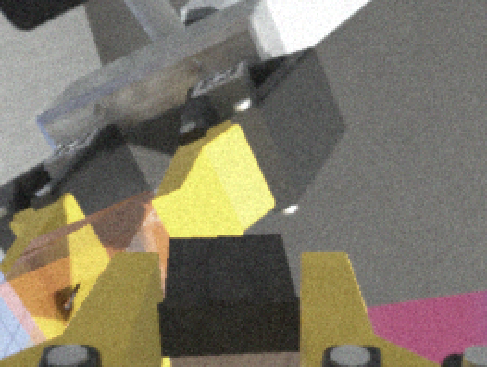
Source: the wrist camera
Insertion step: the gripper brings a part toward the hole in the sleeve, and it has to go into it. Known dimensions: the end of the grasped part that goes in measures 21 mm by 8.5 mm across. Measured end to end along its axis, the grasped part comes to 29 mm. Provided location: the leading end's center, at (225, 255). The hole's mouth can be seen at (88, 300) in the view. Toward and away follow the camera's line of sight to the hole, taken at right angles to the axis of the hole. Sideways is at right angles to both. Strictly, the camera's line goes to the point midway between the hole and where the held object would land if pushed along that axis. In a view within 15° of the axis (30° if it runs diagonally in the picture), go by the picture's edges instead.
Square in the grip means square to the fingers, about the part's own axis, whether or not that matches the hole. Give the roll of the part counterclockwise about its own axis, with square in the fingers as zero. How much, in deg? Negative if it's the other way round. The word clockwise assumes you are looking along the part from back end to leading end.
0
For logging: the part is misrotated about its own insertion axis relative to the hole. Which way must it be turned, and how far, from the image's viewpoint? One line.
counterclockwise 24 degrees
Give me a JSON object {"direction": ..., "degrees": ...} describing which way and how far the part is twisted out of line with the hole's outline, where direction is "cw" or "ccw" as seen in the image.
{"direction": "cw", "degrees": 24}
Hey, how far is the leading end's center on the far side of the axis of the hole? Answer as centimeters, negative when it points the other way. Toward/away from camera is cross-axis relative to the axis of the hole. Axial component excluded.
-2.5
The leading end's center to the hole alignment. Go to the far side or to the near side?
Far side
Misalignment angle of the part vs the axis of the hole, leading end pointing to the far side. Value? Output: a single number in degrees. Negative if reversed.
+5
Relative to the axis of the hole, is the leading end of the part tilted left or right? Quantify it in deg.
6 deg left
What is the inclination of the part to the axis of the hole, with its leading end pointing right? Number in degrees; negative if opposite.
-6
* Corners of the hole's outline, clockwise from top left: (33, 300), (122, 264), (144, 301), (57, 334)
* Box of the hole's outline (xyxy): [33, 264, 144, 334]
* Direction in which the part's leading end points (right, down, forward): [-0.07, -0.49, 0.87]
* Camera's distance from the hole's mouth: 16.7 cm
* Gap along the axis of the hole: 0.7 cm
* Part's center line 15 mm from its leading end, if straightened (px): (217, 294)
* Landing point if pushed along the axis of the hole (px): (229, 239)
